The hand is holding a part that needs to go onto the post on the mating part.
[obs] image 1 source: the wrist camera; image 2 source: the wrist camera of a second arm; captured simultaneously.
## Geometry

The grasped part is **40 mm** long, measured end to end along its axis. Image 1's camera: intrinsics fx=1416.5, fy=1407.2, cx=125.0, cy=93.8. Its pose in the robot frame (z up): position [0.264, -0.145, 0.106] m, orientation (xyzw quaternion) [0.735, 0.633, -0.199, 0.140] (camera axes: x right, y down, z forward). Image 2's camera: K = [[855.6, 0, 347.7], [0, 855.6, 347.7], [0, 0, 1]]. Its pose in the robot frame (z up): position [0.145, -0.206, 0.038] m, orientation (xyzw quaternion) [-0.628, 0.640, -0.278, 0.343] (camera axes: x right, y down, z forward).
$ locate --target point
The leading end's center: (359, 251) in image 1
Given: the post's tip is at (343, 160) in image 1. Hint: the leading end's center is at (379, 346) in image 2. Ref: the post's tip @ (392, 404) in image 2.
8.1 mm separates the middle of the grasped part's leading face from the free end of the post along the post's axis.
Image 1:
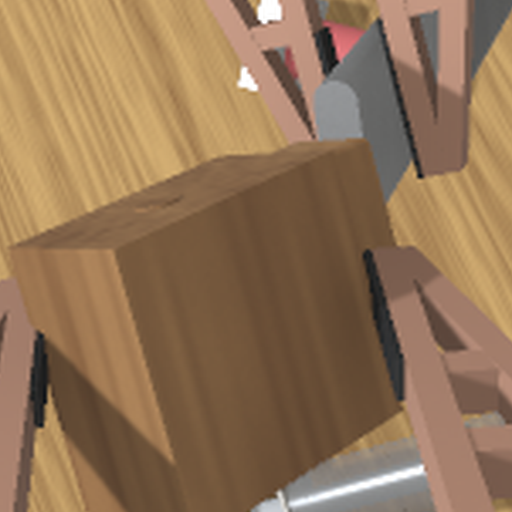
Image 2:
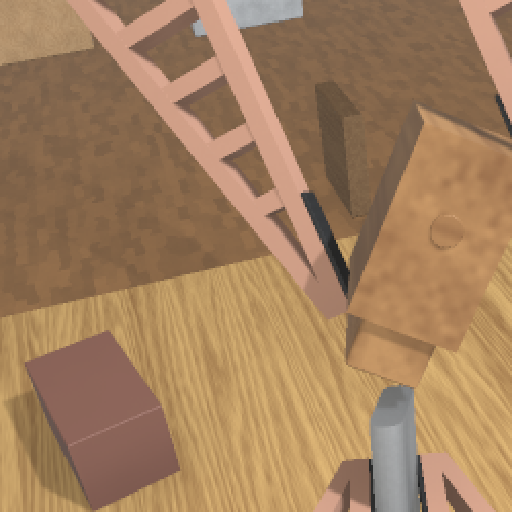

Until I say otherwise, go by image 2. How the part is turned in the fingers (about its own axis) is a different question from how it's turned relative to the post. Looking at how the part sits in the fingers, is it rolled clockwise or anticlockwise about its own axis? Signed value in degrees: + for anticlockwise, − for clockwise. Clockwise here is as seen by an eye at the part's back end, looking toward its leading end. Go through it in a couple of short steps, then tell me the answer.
Across its leading end, its midline runs from (345, 333) to (412, 358)
Square in the fingers, that would run from (347, 330) to (411, 361)
So it's rolled about 16° anticlockwise
=> 16
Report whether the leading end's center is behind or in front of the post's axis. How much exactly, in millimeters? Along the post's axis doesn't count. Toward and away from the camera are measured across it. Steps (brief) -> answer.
Image 2: leading end at (379, 346), post at (392, 404)
Image 1: leading end at (359, 251), post at (343, 160)
Let g be the gap along the axis, d the offset away from image 2's camera, and s the offset to the right in image 2
s ≈ -1.6 mm
In image 2 it looks 10.6 mm out along the axis: 0.94 g + 0.34 d = 10.6
In image 1 it looks 7.7 mm across the axis (right is positive): 0.75 d - 0.66 s = 7.7
Solving: g = 8.1 mm, d = 8.9 mm
=> 8.9 mm behind
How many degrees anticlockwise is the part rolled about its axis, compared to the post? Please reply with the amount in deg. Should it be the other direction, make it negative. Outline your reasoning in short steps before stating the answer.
Across its leading end, its midline runs from (345, 333) to (412, 358)
Matched to the post, that would run from (346, 331) to (412, 360)
So it's rolled about 10° anticlockwise
=> 10
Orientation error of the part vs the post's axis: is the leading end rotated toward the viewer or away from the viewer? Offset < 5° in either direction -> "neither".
away
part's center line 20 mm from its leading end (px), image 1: (240, 314)
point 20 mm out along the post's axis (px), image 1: (296, 227)
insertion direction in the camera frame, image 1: [0.39, -0.33, 0.86]
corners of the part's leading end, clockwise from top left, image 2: (347, 307), (408, 330), (416, 391), (344, 364)
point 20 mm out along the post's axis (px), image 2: (384, 290)
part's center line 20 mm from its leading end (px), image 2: (422, 244)
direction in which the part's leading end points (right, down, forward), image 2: [-0.36, 0.86, 0.36]
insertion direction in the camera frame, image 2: [0.07, 0.96, 0.27]
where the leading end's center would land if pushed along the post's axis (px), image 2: (382, 389)
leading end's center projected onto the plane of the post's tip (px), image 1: (376, 223)
